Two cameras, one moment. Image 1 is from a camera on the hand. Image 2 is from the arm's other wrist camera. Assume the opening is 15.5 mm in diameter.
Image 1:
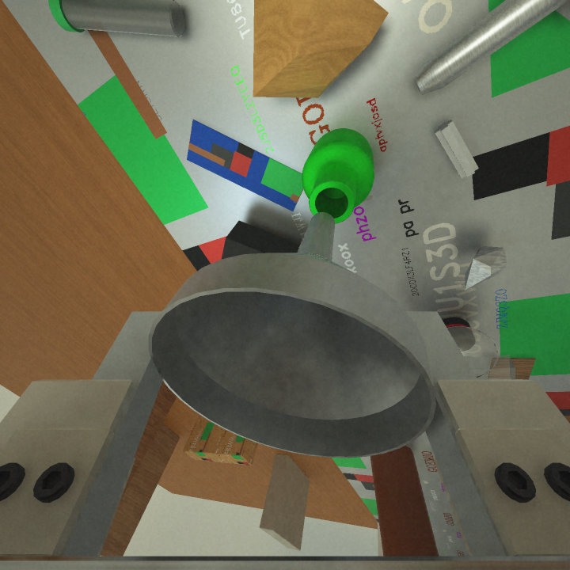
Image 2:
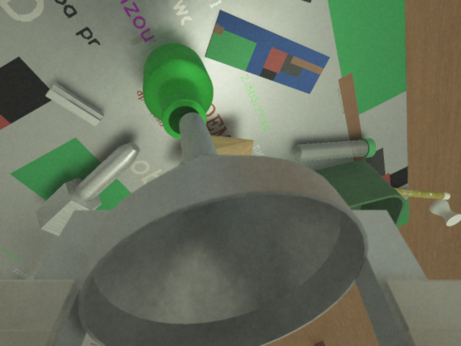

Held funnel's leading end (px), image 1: (322, 223)
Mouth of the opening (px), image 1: (331, 203)
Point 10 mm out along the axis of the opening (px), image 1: (329, 213)
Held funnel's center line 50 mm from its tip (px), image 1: (303, 298)
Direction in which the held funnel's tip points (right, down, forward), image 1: [0.22, -0.61, 0.76]
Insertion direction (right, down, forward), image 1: [0.22, -0.61, 0.76]
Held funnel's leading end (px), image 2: (192, 124)
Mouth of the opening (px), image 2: (184, 120)
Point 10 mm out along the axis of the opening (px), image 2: (187, 131)
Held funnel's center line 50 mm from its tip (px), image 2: (211, 200)
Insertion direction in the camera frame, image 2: [-0.22, -0.60, 0.77]
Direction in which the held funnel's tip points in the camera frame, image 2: [-0.22, -0.60, 0.77]
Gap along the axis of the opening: 12 mm
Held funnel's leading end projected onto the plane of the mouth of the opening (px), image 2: (189, 112)
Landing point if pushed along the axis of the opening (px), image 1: (325, 211)

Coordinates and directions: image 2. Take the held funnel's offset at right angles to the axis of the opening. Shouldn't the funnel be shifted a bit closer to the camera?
No

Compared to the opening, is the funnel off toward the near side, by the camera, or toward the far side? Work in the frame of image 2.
Toward the near side, 4 mm.

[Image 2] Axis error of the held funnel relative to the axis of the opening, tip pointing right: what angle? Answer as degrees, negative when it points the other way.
0

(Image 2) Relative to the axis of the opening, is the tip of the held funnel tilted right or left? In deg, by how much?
0°
